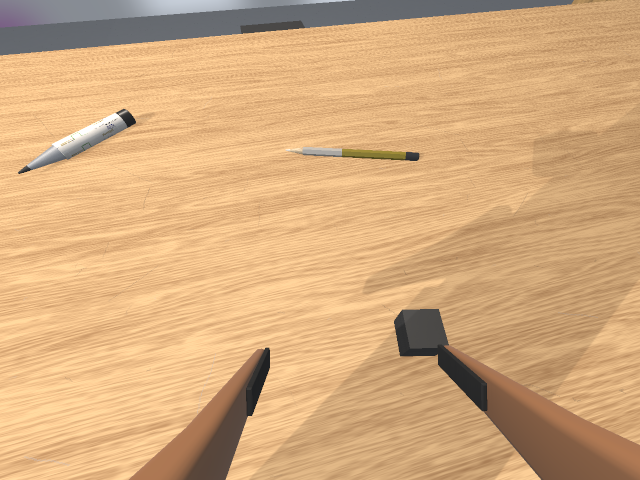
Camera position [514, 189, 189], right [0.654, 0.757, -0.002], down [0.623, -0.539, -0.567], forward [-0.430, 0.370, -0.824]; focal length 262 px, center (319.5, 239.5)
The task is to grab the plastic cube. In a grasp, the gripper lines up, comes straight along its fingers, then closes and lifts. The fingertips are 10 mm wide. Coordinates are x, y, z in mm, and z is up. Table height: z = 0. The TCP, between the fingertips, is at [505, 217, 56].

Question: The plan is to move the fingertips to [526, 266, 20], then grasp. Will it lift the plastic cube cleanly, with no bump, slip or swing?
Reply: Yes
